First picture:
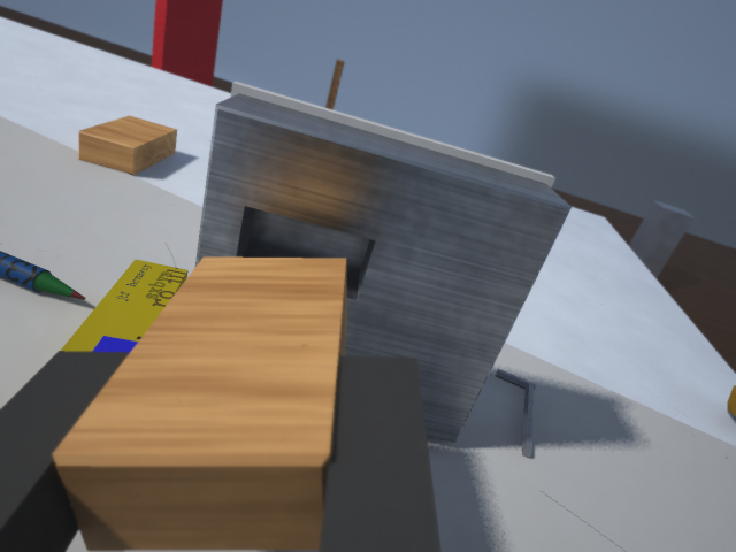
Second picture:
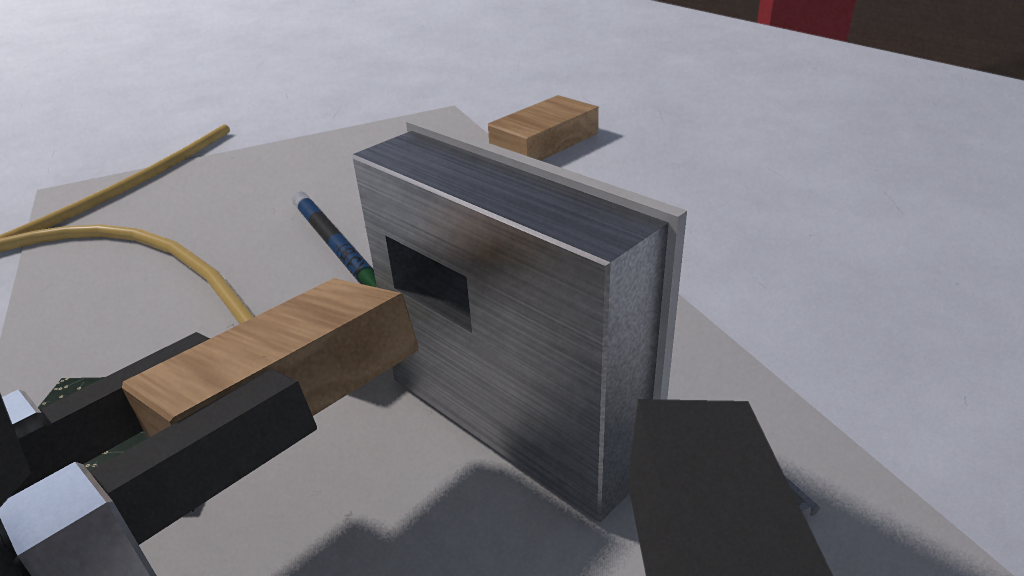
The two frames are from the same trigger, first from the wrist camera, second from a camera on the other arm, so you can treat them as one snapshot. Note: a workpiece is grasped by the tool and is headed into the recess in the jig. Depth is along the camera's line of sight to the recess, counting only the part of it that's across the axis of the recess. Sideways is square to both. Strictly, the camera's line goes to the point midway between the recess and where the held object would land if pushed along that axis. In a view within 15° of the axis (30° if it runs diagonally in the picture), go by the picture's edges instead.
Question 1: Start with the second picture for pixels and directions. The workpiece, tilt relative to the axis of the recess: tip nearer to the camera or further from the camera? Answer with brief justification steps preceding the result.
If it were straight, the workpiece would be seen about 65° from end-on
It's seen about 63° from end-on
Its rear end leans 65 - 63 = 2° nearer to the camera, so its tip points further from the camera
Answer: further
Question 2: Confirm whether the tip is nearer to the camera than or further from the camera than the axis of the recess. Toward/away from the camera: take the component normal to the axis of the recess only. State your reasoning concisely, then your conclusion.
The second picture: tip at (377, 311), recess at (427, 283)
The first picture: tip at (278, 288), recess at (303, 255)
Let g be the gap along the axis, d the offset away from the second picture's camera, and s the offset downward in the second picture
s ≈ -0.2 mm
In the second picture it looks 17.4 mm out along the axis: 0.87 g + 0.5 d = 17.4
In the first picture it looks -3.5 mm across the axis (right is positive): -0.73 d + 0.69 s = -3.5
Solving: g = 17.4 mm, d = 4.6 mm
Answer: further
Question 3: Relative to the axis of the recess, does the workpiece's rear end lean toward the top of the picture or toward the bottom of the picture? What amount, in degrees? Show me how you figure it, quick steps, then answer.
Tip at (377, 311)
50 mm back along its center line: (224, 395)
If it were straight, that would be at (224, 398)
The difference has a component of 2.8 px toward the top of the picture
At about 3.85 px/mm, that's 2.8 / 3.85 = 0.7 mm
Its rear end leans asin(0.7 / 50) = 1° that way, so its tip points toward the bottom of the picture
Answer: 1 degree up
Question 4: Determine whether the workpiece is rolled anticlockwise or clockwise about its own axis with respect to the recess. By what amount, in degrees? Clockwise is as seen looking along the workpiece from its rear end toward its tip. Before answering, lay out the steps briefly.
Across its tip, its midline runs from (369, 286) to (384, 335)
Matched to the recess, that would run from (373, 288) to (380, 333)
So it's rolled about 15° anticlockwise
Answer: 15 degrees anticlockwise
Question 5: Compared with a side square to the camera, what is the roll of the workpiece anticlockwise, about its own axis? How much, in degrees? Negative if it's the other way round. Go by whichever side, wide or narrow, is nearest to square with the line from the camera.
-24
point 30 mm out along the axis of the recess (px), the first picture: (286, 307)
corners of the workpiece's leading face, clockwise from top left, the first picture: (209, 259), (342, 260), (343, 316), (217, 315)
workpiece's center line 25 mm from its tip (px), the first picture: (259, 340)
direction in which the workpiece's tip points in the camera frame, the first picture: [-0.01, -0.44, 0.90]
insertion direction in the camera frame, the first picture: [0.01, -0.46, 0.89]
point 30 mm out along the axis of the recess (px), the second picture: (348, 328)
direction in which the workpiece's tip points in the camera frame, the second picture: [0.68, -0.42, 0.61]
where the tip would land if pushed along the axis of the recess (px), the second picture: (420, 286)
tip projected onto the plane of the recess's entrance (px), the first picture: (289, 260)
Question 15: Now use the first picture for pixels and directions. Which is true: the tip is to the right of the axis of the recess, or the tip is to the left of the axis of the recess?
left
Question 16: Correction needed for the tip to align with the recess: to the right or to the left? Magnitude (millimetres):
3.5 mm right
